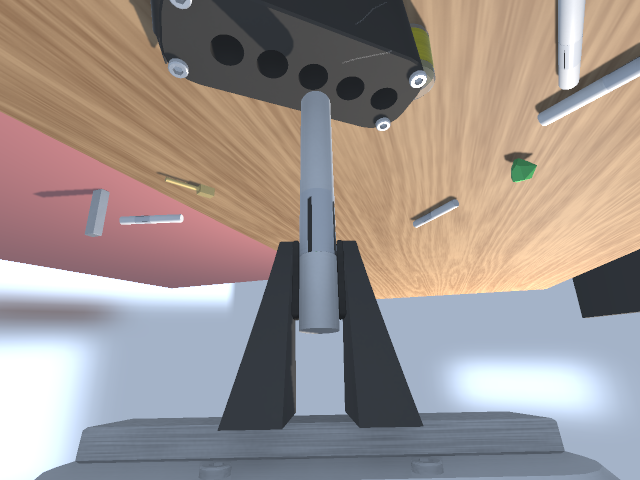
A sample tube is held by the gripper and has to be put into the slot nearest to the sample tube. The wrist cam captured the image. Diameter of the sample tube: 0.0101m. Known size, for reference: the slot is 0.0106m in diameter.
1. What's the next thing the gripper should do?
Swing the sample tube's tail end 3° to the right, pivoting on its tip. Move the sample tube 1.3 mm nearer to the camera. Then guide it straight in.
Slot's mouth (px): (313, 77)
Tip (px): (315, 101)
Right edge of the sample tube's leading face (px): (328, 100)
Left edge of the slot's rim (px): (298, 79)
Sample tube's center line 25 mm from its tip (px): (316, 160)
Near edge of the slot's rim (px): (312, 63)
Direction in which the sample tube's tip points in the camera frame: [-0.02, -0.91, 0.41]

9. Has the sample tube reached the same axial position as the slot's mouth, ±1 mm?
No
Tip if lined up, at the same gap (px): (315, 98)
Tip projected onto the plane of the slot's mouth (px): (313, 80)
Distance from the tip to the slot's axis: 1.3 mm
